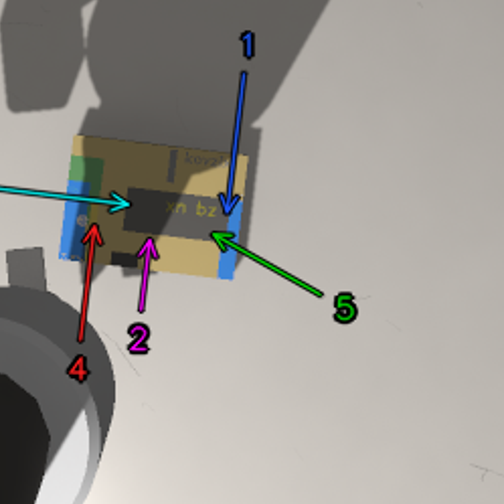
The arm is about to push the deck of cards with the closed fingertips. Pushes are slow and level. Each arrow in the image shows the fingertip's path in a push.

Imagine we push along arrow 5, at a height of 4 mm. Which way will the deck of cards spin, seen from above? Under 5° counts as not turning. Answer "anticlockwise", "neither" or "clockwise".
neither
